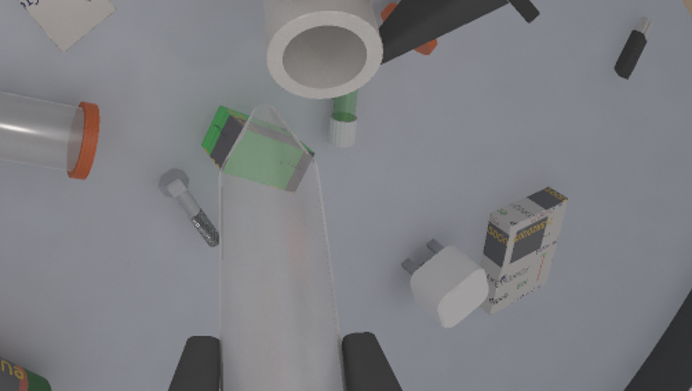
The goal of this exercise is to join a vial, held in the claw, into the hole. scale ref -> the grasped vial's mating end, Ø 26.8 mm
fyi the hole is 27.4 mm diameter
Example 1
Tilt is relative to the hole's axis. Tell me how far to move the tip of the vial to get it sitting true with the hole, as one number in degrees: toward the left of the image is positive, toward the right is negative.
-2°

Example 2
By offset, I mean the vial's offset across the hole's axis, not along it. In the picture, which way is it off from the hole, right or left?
left

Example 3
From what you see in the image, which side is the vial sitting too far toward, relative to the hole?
The left

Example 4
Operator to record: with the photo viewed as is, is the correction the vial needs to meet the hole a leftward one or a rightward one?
Rightward
